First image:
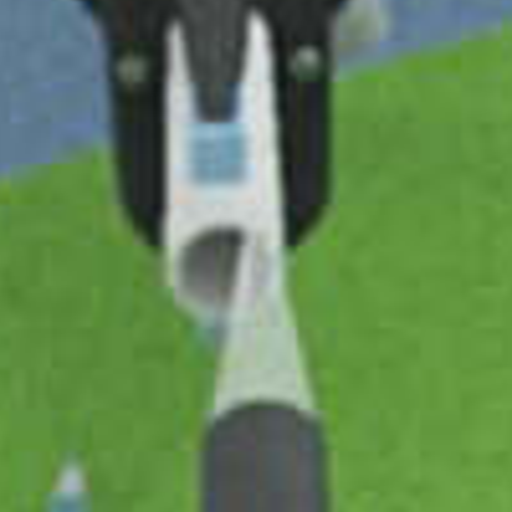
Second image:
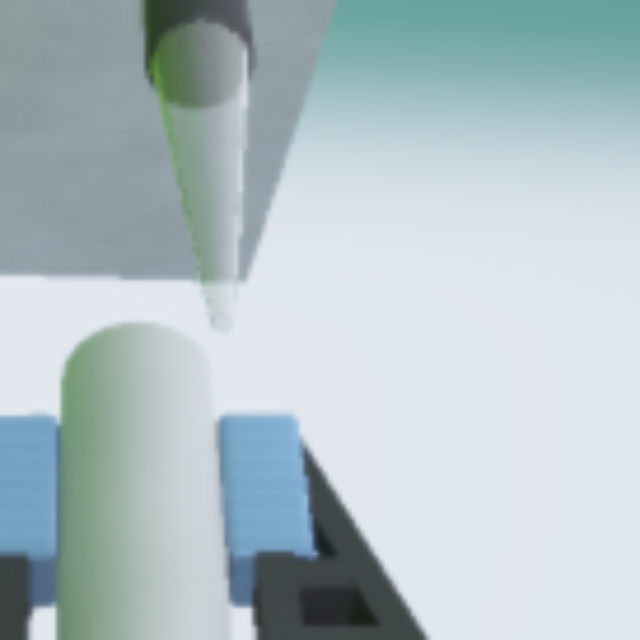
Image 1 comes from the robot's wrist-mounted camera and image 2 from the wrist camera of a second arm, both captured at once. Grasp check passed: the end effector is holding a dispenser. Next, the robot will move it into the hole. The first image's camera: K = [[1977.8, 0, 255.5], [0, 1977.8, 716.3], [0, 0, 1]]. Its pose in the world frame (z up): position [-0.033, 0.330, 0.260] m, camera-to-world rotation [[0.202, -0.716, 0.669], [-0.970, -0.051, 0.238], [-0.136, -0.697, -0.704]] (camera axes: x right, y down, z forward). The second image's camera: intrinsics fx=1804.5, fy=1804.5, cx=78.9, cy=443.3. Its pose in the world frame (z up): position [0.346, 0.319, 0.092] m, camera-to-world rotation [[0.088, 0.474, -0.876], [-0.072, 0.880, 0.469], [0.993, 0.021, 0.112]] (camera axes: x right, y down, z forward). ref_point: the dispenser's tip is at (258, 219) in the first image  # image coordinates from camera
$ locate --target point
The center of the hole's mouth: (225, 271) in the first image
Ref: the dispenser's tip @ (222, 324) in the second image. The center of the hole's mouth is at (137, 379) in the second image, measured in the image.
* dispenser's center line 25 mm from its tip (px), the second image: (211, 189)
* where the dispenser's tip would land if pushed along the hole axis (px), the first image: (258, 209)
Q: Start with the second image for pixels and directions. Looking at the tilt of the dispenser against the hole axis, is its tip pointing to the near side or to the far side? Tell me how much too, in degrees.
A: 1 degree to the near side
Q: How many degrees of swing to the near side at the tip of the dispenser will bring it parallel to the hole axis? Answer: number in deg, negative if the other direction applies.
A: -1
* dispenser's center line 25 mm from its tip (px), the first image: (260, 317)
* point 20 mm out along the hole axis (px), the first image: (227, 349)
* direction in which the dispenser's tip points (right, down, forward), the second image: [-0.01, 0.65, -0.76]
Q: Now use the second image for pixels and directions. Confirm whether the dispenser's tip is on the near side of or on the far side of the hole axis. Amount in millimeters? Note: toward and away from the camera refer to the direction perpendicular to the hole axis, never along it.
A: 4 mm to the near side
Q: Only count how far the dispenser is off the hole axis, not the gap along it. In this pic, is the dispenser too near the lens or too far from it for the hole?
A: Too near
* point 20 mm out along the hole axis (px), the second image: (134, 262)
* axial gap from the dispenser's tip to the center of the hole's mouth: 3 mm
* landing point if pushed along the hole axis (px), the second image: (224, 343)
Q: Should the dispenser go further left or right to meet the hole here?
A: left
